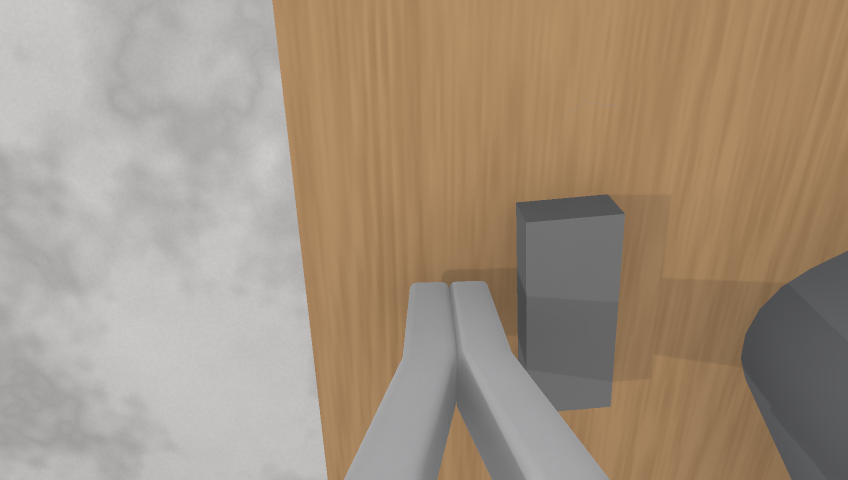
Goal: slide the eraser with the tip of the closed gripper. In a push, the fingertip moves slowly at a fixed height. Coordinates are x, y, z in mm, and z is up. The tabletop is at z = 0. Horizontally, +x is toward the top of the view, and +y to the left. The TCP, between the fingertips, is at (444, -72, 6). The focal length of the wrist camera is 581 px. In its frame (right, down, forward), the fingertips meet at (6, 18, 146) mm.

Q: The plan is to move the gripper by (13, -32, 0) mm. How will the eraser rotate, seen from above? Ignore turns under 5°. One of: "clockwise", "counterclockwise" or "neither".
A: clockwise
